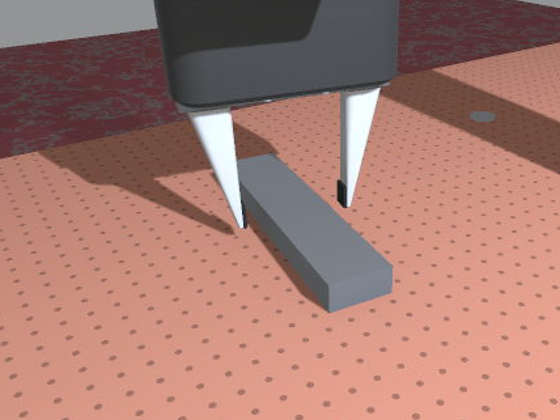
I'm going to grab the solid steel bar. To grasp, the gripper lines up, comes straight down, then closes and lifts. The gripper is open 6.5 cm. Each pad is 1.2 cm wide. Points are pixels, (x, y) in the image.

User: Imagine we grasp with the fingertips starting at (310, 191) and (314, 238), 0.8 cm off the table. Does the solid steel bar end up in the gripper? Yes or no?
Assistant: No
